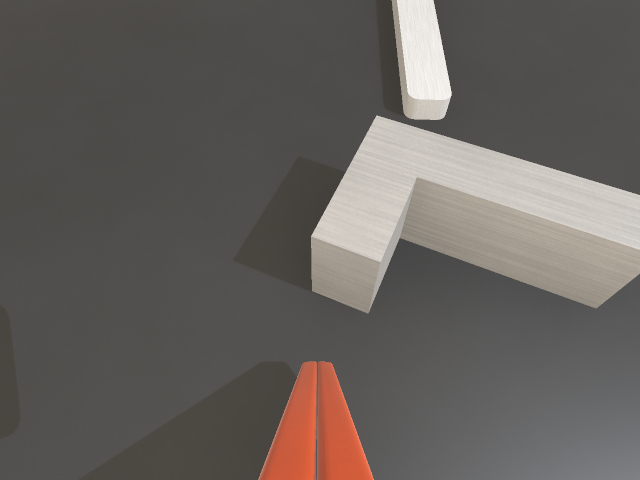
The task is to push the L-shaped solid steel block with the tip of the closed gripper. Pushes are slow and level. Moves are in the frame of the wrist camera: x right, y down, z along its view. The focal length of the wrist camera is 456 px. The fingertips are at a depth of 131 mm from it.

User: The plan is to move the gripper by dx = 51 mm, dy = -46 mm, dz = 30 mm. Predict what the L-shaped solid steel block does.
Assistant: It slides along with almost no turn.

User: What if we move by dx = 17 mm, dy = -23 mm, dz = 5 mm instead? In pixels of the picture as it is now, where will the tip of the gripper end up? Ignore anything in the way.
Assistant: (375, 287)

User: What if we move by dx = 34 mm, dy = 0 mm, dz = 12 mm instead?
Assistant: (424, 358)

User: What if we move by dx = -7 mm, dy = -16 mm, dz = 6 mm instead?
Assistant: (293, 312)

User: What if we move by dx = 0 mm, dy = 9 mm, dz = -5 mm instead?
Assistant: (317, 407)

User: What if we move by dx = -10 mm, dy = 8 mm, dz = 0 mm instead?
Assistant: (283, 397)
